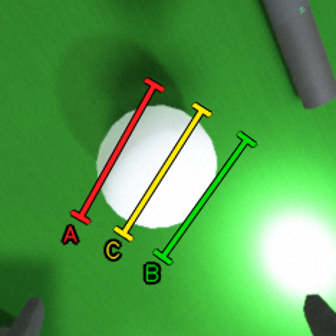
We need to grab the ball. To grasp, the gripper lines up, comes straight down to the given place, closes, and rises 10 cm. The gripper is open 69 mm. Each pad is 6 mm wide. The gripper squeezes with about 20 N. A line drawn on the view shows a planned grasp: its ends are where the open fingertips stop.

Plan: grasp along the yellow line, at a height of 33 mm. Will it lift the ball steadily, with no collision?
Yes
